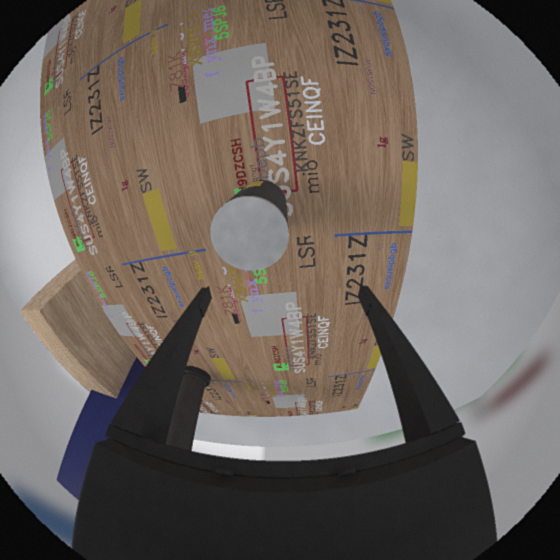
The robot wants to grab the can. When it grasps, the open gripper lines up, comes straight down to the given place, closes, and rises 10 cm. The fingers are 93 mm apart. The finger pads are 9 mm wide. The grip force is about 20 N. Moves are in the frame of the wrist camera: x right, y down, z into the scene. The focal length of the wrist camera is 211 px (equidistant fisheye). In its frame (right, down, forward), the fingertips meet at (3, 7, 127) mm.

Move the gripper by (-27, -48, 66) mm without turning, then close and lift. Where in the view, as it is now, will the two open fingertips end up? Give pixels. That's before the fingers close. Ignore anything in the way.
(206, 238) and (303, 235)

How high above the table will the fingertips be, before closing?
100 mm

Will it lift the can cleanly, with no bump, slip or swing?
Yes

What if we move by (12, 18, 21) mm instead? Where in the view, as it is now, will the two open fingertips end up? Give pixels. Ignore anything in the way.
(235, 315) and (362, 312)

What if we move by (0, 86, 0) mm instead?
(219, 410) and (348, 409)

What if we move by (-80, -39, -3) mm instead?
(117, 239) and (229, 227)

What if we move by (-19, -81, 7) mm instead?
(195, 180) and (324, 173)

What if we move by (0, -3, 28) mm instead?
(222, 285) and (345, 284)

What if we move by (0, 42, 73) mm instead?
(235, 330) and (330, 329)

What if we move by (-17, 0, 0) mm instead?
(186, 291) and (332, 290)

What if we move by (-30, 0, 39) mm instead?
(192, 289) and (305, 288)
